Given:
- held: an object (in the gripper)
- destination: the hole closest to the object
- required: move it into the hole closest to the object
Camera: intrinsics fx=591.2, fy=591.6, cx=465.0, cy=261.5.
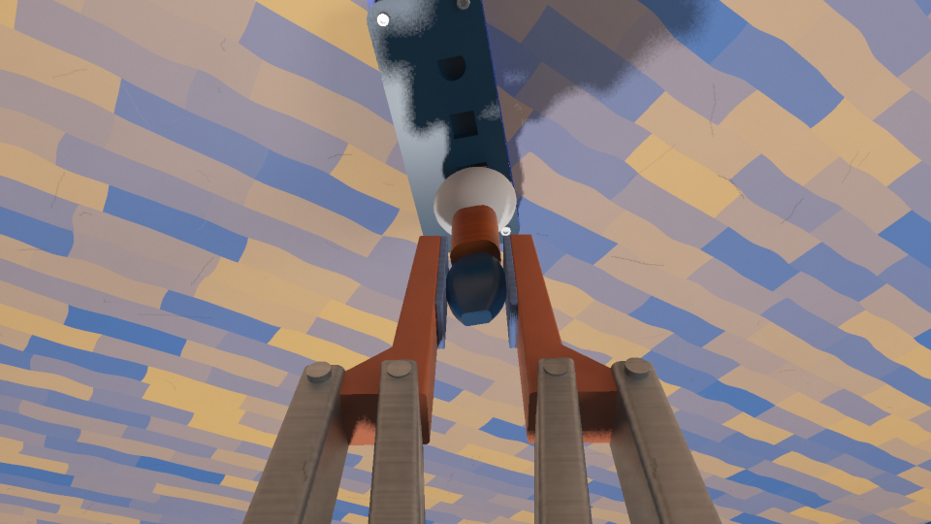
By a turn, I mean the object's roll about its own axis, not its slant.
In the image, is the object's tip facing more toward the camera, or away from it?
Away
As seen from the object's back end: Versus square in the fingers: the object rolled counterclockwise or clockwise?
Counterclockwise
